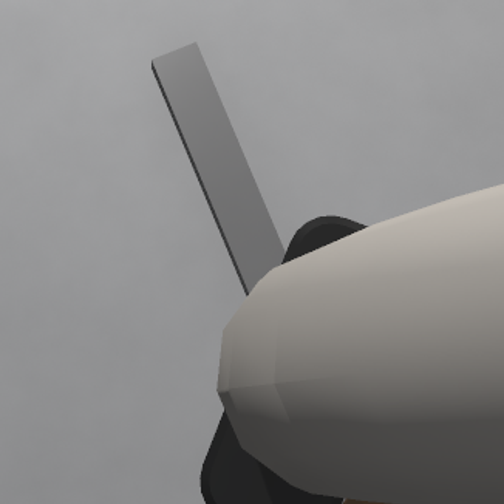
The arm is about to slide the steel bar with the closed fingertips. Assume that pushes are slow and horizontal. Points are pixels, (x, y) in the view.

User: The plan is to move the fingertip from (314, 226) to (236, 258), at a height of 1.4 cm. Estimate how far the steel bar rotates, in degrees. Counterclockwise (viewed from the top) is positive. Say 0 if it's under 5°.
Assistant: -22
